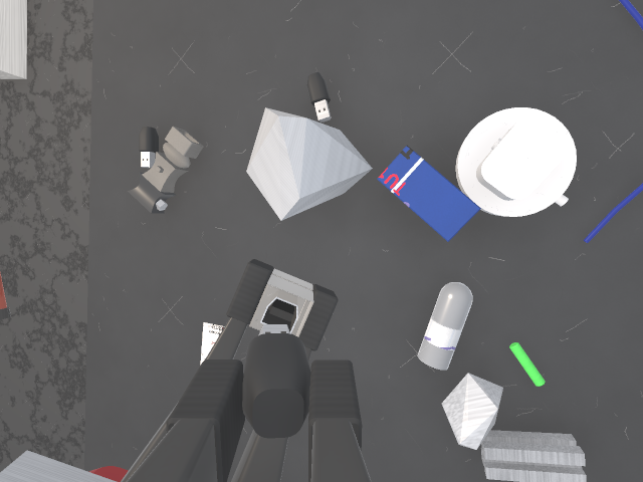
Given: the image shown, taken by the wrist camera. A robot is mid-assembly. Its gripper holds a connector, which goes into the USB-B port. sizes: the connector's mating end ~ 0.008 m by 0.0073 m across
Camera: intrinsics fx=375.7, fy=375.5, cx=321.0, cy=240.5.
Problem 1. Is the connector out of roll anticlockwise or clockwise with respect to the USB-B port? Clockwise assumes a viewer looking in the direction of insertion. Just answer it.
anticlockwise
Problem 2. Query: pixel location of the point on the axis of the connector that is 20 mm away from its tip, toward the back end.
[276, 380]
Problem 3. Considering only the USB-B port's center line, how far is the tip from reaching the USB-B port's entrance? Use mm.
11.6 mm
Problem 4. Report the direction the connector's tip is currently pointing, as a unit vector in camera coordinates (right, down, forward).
[-0.14, -0.16, 0.98]
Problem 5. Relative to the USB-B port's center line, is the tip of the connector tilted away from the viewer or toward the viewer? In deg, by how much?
1° toward
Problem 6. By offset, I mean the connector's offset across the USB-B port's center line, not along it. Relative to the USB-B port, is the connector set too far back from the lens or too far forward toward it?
Too far back from the lens, 2.3 mm.
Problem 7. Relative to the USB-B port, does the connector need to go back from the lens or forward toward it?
Forward toward the lens, 2.3 mm.
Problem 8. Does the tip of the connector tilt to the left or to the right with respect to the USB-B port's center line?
left
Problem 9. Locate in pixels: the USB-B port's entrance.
[281, 315]
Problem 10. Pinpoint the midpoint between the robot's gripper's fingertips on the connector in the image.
[278, 391]
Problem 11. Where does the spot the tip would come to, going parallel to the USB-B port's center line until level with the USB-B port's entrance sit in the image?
[278, 322]
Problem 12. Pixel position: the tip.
[274, 338]
